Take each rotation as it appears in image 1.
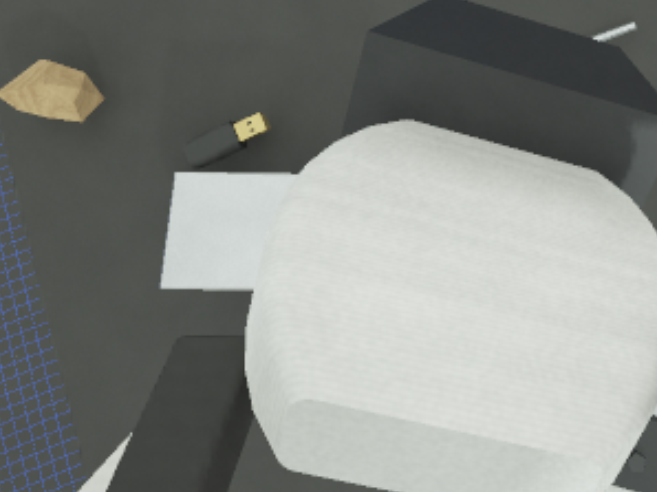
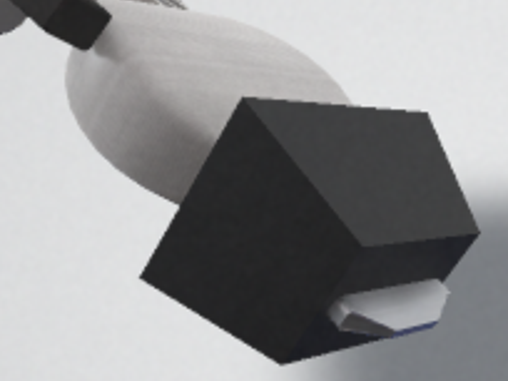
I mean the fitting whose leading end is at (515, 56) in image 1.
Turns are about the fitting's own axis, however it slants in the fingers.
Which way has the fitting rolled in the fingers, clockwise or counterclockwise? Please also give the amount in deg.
19 deg clockwise
